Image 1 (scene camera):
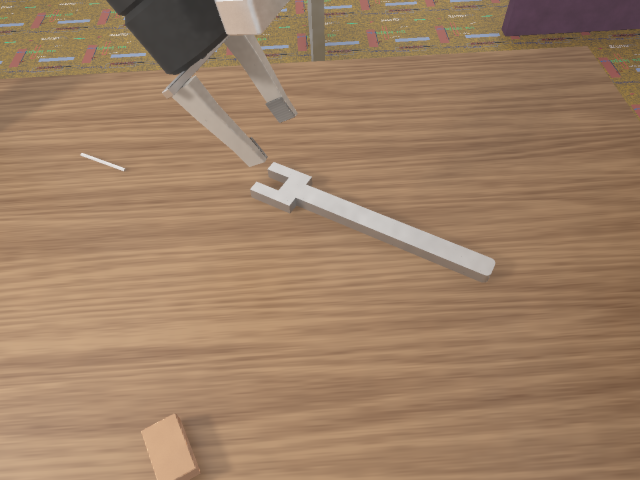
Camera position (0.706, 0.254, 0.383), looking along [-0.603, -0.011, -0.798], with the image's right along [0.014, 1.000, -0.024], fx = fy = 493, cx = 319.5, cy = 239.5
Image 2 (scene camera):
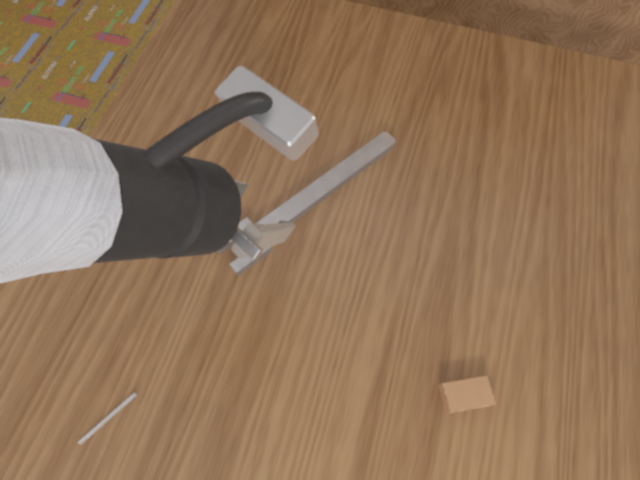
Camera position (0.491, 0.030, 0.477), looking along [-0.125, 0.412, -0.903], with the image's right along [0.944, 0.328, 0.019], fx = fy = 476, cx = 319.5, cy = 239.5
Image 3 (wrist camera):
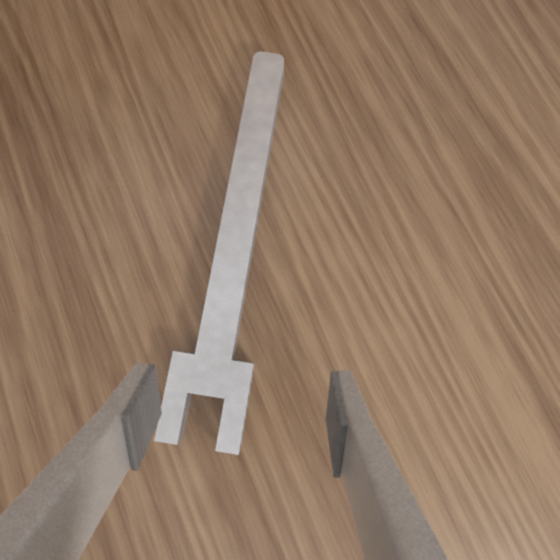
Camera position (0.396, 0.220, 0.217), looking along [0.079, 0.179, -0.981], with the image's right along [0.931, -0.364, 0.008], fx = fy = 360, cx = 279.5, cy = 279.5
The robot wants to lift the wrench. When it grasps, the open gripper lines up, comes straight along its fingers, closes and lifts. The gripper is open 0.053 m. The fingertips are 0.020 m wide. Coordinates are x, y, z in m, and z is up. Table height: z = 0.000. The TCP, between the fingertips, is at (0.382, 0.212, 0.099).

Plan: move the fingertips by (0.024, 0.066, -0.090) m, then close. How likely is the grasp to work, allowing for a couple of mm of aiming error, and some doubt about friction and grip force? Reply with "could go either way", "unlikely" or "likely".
could go either way
